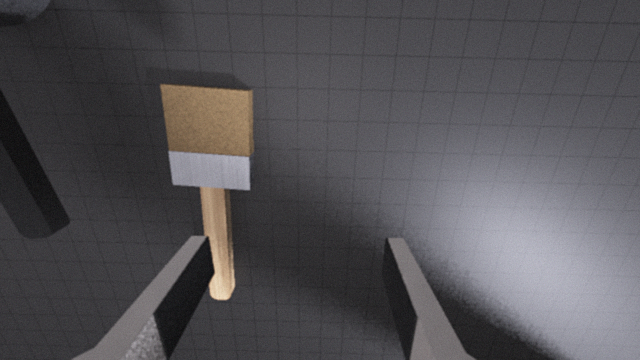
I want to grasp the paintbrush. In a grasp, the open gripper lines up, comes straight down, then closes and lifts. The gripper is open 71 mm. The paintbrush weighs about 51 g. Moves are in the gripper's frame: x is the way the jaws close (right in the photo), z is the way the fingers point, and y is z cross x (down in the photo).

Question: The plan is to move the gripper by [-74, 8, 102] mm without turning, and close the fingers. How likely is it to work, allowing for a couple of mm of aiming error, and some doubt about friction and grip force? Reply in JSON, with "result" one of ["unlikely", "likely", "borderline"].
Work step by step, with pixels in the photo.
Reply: Open fingertips: [168, 179] and [259, 180]
Their height above the table: 5 mm
Way in: clear.
The fingers overlap it by 8 mm from their tips.
Width at the pads: 57 mm
Once gripped, the pads press on it head-on.
Weight: about 51 g
Center of mass: [214, 180], 2 mm horizontally from the middle of where it's gripped
The pads can hold that.
Answer: {"result": "likely"}

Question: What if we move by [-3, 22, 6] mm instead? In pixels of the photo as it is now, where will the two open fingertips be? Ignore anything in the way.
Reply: [217, 285] and [369, 287]

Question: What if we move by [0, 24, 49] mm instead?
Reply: [247, 237] and [363, 238]

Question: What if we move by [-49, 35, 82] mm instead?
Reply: [195, 224] and [290, 225]

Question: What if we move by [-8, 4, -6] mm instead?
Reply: [187, 272] and [364, 274]
